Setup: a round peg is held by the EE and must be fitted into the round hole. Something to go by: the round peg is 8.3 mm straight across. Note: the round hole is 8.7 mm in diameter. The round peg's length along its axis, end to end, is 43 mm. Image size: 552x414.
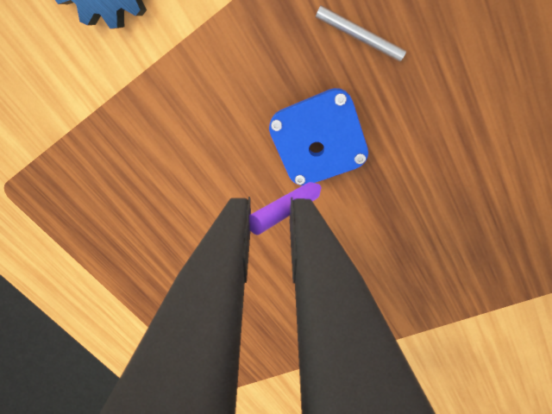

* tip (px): (318, 187)
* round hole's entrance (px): (316, 149)
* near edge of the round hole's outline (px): (316, 141)
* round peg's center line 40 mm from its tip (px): (260, 221)
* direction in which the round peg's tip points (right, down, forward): [0.65, -0.37, 0.66]
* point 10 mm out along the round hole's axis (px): (316, 155)
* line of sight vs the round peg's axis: 40 deg
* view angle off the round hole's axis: 20 deg
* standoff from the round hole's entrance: 36.9 mm
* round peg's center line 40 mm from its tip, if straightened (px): (320, 236)
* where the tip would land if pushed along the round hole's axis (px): (316, 157)
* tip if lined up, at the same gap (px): (317, 177)
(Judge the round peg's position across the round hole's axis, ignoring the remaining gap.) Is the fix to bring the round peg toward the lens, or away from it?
Toward the lens, 5.1 mm.
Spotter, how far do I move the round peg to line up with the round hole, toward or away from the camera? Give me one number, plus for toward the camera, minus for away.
+5.1 mm
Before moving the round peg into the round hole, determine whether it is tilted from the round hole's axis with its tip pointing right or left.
right
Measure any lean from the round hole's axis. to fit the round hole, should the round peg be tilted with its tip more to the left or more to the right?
left
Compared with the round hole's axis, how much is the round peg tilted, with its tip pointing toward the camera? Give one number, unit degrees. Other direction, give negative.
-5
